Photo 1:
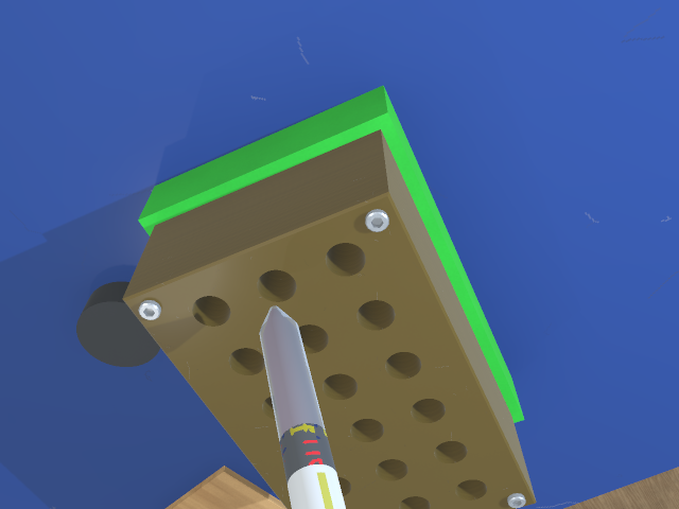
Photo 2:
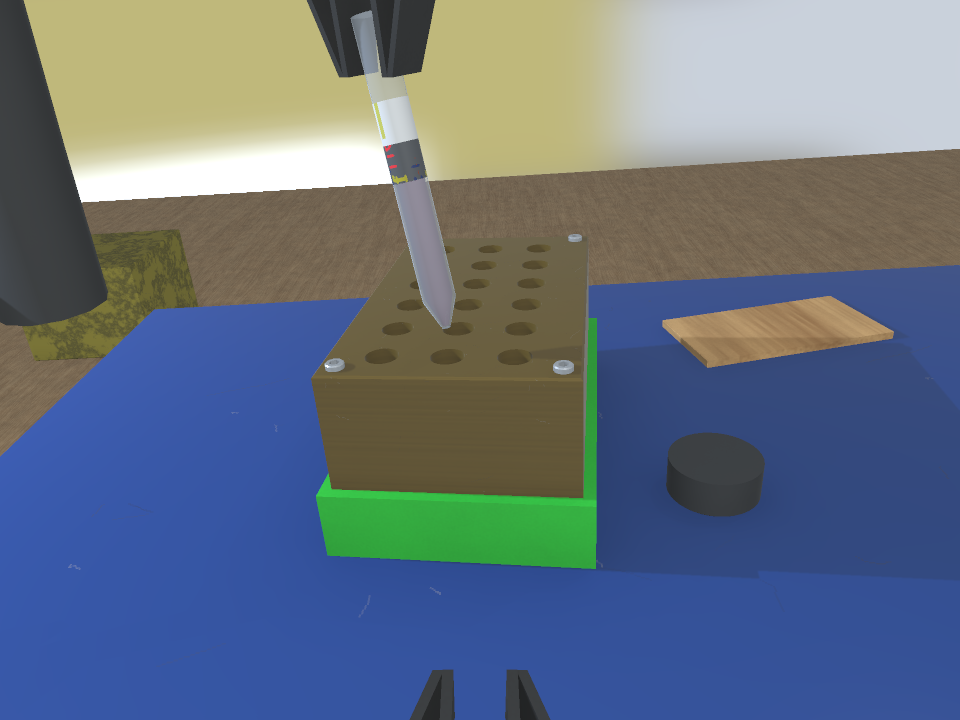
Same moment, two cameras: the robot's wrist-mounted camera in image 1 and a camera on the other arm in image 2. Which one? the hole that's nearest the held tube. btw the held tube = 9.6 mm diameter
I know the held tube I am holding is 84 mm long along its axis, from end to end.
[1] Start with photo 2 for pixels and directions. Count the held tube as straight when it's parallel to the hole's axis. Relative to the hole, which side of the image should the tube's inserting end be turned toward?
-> Left
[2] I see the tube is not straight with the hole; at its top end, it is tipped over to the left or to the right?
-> It is tipped to the left.
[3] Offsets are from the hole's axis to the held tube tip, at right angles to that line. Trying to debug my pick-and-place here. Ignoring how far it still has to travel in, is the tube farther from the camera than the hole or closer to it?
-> Farther
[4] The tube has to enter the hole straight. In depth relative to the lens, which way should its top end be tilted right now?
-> Toward the lens
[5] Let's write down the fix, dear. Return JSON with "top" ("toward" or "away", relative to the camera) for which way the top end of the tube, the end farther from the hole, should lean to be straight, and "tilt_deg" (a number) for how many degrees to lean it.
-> {"top": "toward", "tilt_deg": 9.5}
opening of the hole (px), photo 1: [276, 286]
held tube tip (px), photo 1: [274, 309]
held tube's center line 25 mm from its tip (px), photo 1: [290, 379]
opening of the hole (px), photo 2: [447, 356]
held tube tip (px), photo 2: [446, 327]
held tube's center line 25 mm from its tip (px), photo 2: [425, 242]
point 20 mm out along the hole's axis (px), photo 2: [441, 292]
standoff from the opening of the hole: 9 mm
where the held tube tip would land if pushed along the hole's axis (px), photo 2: [448, 355]
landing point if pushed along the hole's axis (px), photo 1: [277, 288]
